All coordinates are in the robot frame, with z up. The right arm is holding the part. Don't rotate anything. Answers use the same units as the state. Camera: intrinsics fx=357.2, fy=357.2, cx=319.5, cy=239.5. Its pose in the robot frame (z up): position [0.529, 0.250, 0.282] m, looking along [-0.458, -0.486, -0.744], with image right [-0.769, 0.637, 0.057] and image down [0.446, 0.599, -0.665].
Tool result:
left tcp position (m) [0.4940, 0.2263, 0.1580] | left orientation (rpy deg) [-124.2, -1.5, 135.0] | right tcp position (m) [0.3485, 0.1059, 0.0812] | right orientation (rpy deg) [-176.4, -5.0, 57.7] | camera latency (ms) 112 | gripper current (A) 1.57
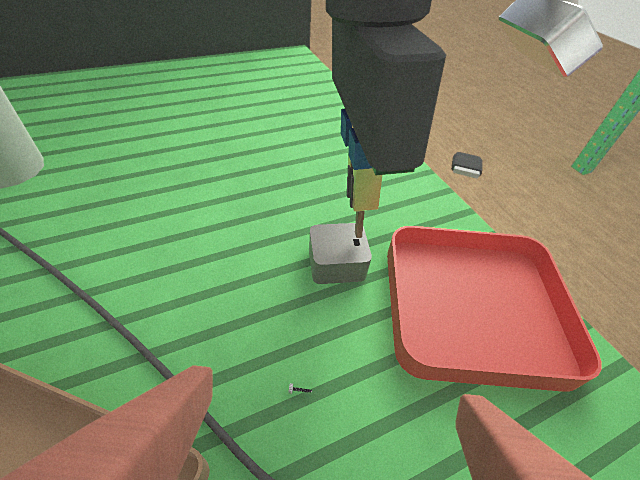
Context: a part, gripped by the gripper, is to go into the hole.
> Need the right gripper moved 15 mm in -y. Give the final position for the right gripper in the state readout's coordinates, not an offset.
[0.3485, 0.0909, 0.0812]
